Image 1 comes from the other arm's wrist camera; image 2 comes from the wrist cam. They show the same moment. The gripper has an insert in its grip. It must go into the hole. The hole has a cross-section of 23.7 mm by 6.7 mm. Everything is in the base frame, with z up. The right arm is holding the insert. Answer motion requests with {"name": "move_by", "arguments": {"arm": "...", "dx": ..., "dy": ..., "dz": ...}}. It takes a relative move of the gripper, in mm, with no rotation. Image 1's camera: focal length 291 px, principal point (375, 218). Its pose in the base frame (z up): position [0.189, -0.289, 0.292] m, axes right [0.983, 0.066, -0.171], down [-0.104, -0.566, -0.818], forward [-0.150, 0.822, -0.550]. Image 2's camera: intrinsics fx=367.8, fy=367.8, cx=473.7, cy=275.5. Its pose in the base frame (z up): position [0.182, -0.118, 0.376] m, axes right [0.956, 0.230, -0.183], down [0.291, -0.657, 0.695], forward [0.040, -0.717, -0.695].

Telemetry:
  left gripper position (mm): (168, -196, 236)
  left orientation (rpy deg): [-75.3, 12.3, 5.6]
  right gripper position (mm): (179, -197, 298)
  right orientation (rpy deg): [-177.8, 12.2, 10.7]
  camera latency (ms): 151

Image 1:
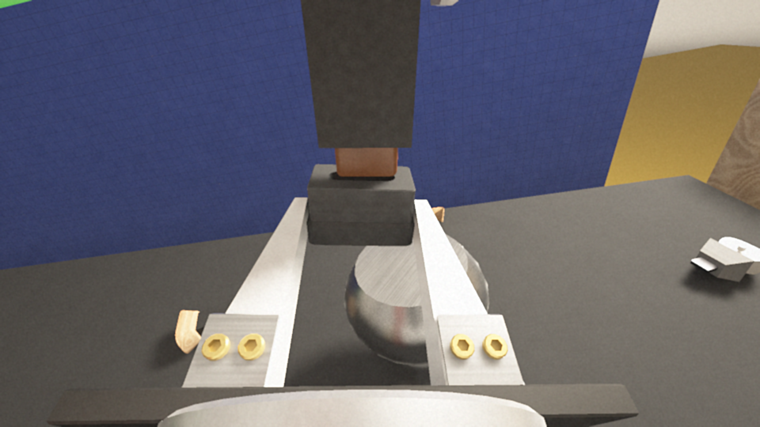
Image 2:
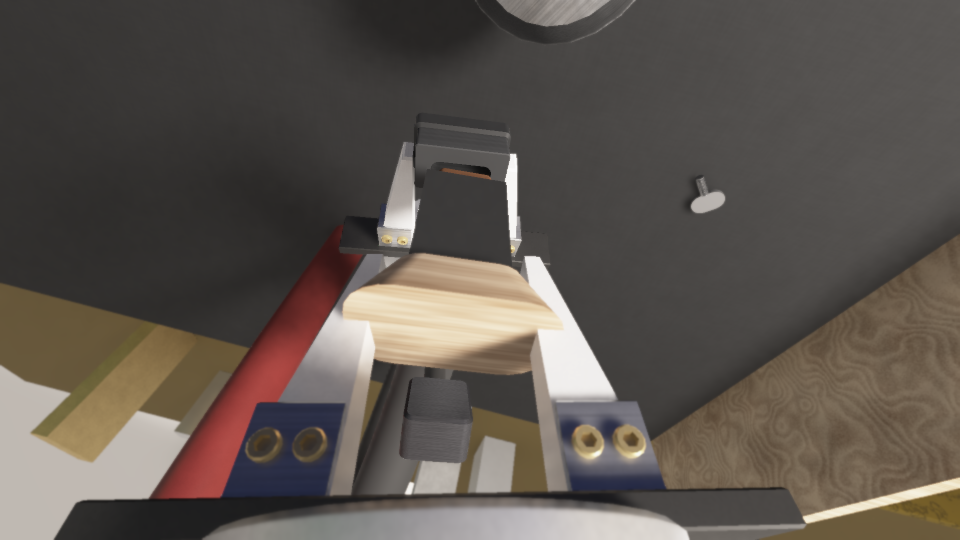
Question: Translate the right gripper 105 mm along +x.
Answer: {"name": "move_by", "arguments": {"arm": "right", "dx": 105, "dy": 0, "dz": 0}}
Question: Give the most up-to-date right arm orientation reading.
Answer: [-177.8, 12.2, 10.7]
